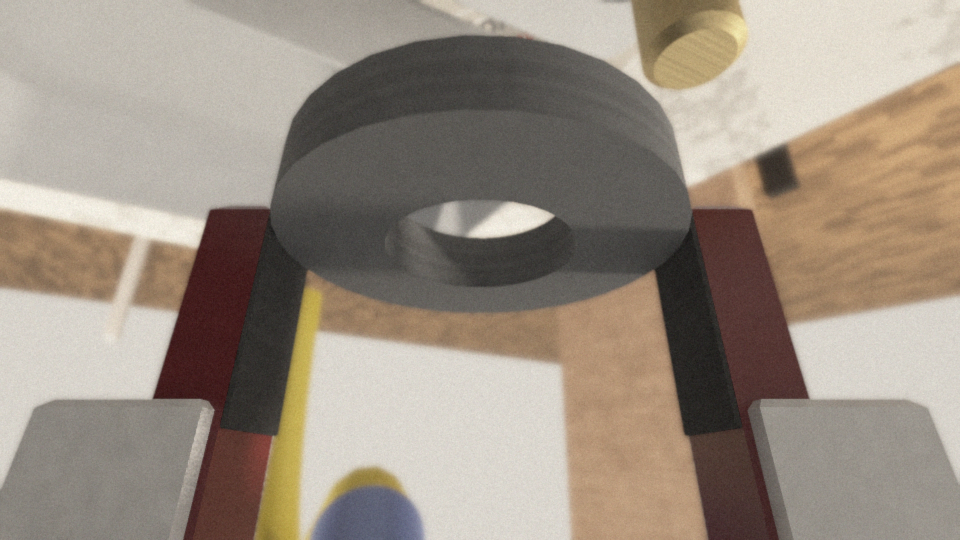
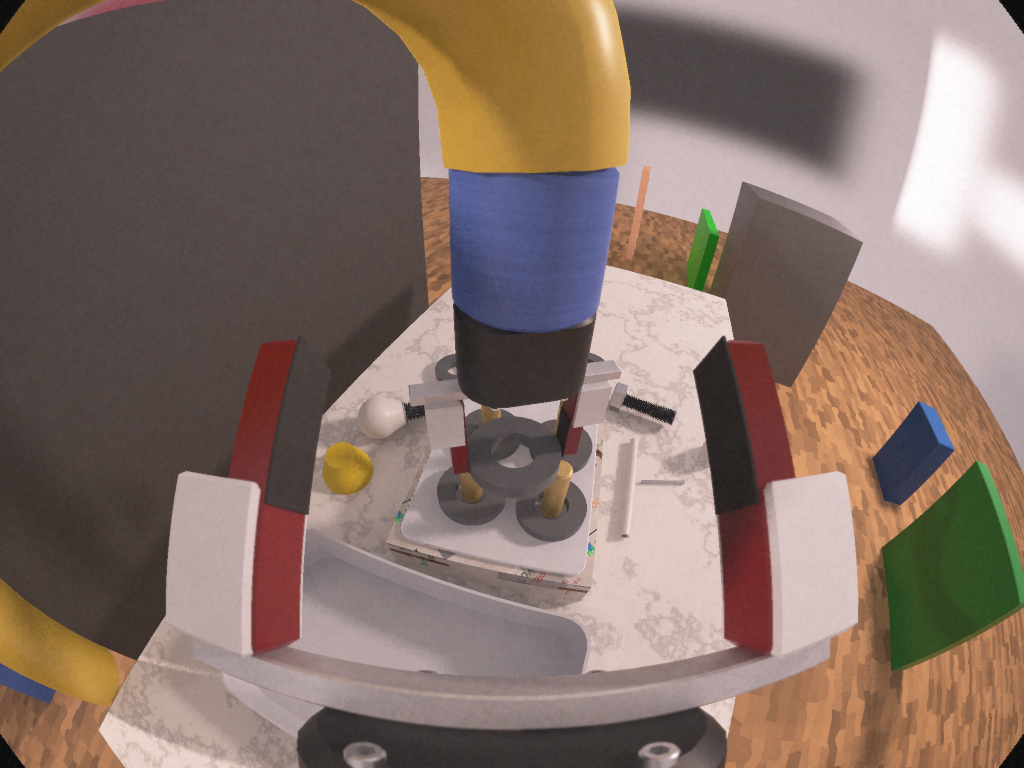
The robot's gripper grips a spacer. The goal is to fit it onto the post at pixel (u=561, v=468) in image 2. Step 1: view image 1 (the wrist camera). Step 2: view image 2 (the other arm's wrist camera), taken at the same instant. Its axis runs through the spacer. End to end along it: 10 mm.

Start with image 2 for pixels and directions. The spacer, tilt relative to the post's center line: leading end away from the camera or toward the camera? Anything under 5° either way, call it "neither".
neither
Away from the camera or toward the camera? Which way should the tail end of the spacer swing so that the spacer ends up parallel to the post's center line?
Toward
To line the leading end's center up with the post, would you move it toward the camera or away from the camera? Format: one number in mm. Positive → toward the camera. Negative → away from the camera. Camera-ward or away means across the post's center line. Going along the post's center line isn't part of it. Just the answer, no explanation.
-18.3
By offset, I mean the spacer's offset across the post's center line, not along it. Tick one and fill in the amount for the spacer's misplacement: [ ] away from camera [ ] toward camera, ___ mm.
Toward camera, 18.3 mm
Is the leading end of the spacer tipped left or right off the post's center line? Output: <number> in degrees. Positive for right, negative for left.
0.8
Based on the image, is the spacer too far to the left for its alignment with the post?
Yes
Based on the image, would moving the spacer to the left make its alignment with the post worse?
Yes
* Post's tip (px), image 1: [694, 61]
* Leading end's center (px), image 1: [481, 195]
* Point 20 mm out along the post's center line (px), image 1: [716, 157]
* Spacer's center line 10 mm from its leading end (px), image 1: [481, 251]
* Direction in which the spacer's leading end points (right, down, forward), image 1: [0.00, -0.91, 0.42]
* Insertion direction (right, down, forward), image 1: [0.01, -0.93, 0.37]
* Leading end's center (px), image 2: [513, 460]
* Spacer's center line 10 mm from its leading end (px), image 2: [514, 449]
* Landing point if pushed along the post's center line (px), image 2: [511, 481]
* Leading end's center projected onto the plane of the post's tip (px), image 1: [482, 73]
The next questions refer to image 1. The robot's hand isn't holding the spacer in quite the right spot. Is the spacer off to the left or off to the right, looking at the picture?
It's off to the left.
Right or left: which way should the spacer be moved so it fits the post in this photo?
right
